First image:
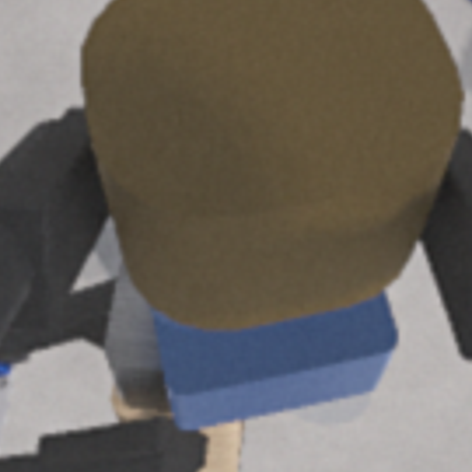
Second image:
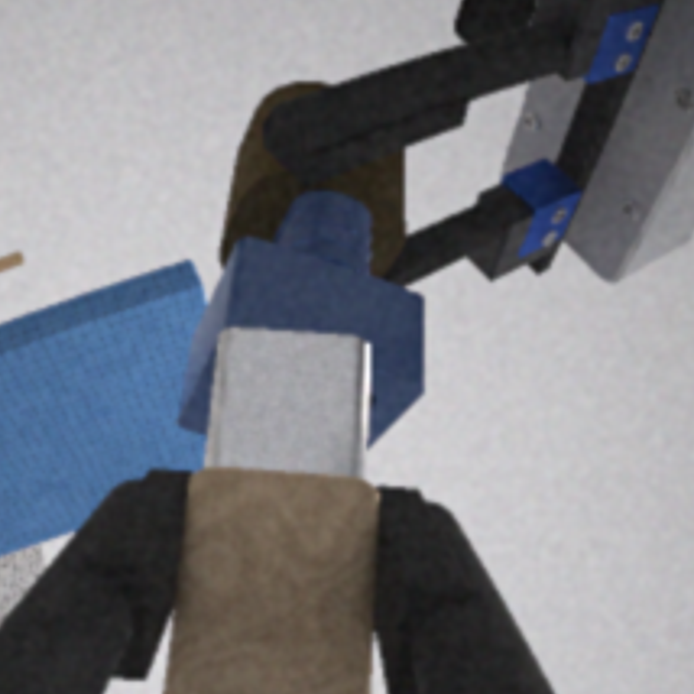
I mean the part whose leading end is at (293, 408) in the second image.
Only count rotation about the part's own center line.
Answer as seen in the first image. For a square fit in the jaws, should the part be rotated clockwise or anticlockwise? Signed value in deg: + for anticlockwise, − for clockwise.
-16.4
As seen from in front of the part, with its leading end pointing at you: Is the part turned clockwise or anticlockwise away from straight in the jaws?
Clockwise
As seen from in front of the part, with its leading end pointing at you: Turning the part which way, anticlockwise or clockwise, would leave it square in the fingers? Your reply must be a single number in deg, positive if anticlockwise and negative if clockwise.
16.4
